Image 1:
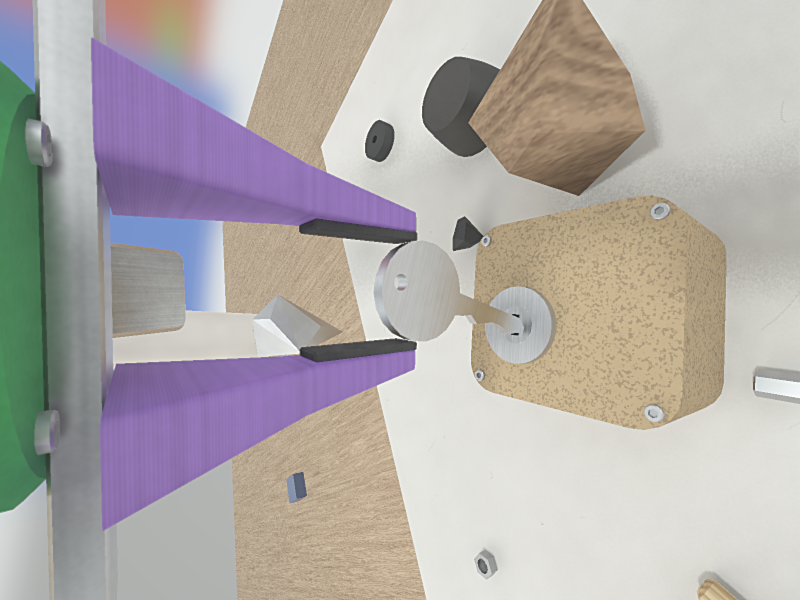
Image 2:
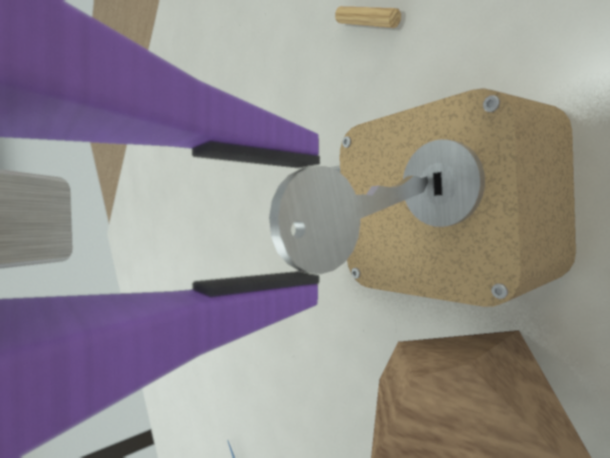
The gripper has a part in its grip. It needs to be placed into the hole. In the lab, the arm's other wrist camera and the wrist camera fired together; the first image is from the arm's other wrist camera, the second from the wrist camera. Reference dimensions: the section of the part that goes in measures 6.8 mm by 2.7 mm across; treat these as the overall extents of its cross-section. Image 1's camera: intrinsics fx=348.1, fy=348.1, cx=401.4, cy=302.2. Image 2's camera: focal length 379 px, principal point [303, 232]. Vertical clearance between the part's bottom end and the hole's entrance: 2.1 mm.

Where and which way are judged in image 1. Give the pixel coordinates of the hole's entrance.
[515, 324]
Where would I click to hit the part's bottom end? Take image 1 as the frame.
[519, 330]
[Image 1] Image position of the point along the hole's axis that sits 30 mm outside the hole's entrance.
[453, 321]
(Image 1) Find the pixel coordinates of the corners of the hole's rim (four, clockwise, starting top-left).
[511, 314], [519, 314], [518, 335], [510, 334]
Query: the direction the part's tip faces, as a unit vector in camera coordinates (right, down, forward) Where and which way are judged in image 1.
[0.77, 0.27, 0.58]
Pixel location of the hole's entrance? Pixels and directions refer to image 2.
[437, 183]
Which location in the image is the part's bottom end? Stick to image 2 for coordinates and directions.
[424, 179]
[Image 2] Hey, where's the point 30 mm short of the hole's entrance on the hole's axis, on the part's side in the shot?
[371, 186]
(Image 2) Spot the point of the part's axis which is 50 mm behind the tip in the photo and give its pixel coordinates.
[302, 226]
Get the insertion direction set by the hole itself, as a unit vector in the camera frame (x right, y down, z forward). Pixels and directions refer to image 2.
[0.79, -0.10, 0.60]
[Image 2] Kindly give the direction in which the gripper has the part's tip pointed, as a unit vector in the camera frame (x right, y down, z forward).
[0.75, -0.30, 0.58]
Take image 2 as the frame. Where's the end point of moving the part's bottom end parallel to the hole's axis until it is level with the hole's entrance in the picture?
[428, 179]
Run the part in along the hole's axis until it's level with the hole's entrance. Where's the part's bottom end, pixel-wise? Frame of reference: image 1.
[523, 330]
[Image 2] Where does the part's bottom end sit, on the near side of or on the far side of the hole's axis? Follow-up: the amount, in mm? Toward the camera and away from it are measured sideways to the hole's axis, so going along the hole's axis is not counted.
Far side, 3 mm
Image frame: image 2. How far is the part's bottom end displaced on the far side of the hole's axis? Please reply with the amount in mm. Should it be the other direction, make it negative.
3
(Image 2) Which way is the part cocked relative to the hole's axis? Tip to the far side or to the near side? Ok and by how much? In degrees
Far side, 1°
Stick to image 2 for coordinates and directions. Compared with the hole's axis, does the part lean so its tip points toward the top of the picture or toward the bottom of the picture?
Up
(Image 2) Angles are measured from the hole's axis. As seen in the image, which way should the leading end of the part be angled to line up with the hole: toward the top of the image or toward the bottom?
bottom
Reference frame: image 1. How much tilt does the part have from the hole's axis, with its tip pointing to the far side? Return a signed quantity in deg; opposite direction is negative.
0
